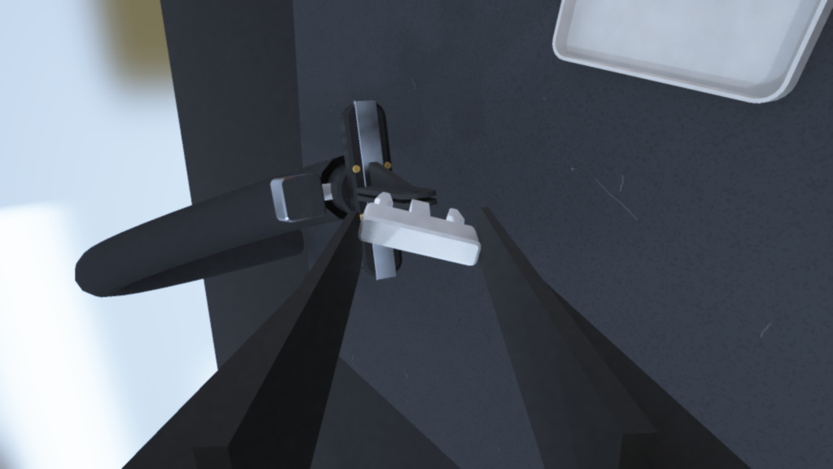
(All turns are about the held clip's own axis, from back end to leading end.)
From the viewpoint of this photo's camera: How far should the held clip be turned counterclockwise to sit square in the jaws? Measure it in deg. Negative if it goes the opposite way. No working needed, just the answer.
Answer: 16

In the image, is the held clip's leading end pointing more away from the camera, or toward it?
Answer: away

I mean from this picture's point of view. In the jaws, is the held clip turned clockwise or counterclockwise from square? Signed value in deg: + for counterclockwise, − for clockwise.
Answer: -16

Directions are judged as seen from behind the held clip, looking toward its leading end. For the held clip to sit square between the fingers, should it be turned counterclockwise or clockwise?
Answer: counterclockwise
